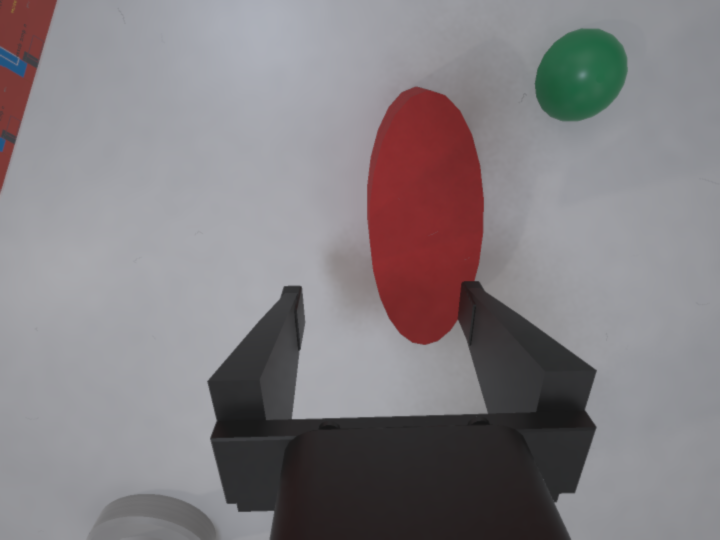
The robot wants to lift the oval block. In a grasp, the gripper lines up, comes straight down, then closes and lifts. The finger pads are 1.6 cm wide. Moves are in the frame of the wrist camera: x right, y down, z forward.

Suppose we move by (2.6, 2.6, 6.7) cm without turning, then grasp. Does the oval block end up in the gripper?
No

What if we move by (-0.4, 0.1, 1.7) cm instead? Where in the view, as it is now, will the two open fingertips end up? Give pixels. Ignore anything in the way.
(299, 302) and (440, 299)

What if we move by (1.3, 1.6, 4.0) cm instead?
(341, 328) and (465, 325)
